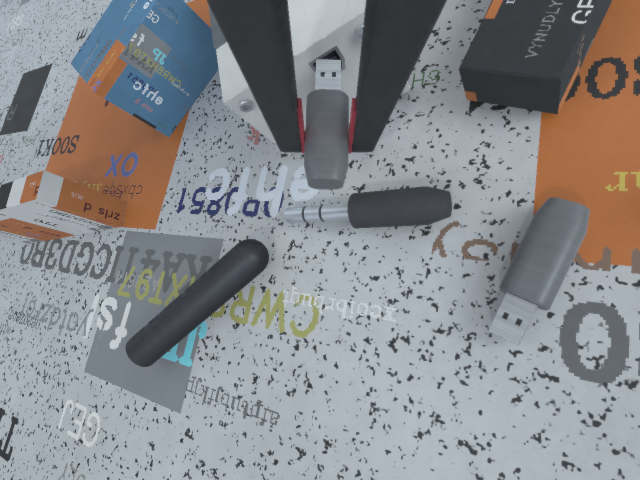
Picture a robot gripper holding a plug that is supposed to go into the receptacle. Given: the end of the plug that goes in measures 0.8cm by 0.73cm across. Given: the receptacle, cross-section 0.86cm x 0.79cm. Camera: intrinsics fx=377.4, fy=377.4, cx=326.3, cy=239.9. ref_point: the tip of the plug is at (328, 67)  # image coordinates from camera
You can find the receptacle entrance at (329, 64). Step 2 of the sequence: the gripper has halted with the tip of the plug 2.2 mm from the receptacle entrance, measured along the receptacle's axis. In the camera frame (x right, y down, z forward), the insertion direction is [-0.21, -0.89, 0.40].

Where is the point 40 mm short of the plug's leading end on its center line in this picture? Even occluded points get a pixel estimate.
(325, 179)
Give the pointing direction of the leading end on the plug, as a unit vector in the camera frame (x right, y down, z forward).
[0.02, -0.97, 0.25]
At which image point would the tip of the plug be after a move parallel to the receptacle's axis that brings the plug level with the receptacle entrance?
(327, 62)
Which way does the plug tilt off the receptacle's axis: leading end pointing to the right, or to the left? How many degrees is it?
Right, 15°
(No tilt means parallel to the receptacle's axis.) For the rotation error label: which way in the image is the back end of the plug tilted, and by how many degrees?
Left, 15°
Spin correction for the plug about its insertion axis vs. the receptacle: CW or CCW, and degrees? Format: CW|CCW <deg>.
CCW 28
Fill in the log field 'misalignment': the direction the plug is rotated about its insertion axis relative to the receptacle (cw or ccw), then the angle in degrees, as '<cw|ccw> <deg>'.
cw 28
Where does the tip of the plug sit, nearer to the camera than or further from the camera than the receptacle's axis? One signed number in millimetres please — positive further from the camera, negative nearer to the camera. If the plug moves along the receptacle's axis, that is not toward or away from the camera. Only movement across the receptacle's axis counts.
-1.3
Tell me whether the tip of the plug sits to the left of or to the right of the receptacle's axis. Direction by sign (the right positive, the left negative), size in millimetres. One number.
-0.4
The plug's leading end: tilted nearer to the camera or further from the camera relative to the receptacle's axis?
Nearer
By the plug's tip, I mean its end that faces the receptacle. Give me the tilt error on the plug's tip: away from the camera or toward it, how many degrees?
Toward the camera, 6°
